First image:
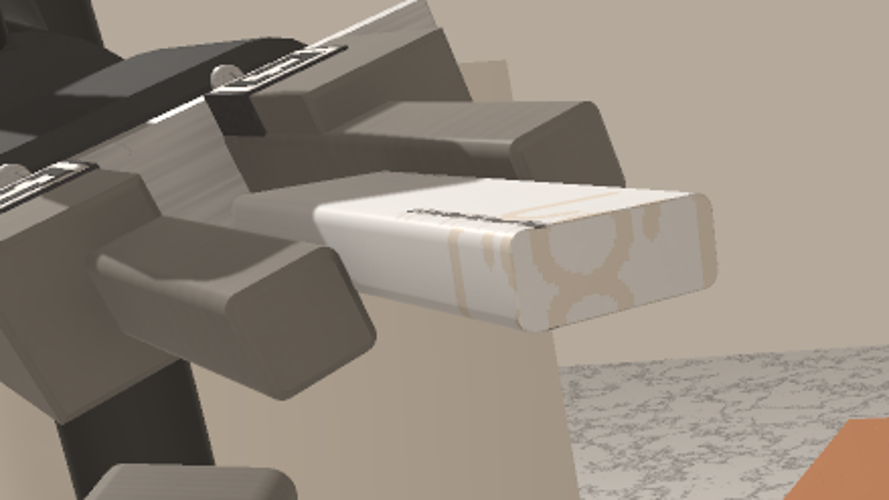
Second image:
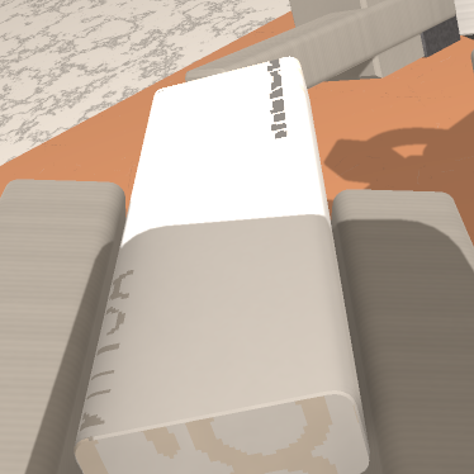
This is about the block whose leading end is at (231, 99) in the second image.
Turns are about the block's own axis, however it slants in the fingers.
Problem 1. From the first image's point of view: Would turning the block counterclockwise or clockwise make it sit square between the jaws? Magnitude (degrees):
17 deg counterclockwise
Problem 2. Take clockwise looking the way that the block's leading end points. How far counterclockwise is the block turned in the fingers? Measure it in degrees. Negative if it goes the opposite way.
17
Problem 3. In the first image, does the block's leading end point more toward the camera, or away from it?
Toward
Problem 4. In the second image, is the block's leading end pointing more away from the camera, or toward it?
Away
